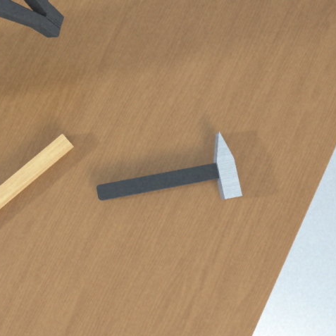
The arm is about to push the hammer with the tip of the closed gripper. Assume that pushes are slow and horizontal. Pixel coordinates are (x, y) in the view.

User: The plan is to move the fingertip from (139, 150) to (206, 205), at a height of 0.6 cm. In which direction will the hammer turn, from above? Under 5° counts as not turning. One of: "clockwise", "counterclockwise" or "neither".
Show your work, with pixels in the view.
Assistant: In the view, it goes mostly right.
The center of mass is at (218, 172).
The push's line passes below the center of mass.
Pushing right, below the center of mass, turns it counterclockwise.
Answer: counterclockwise
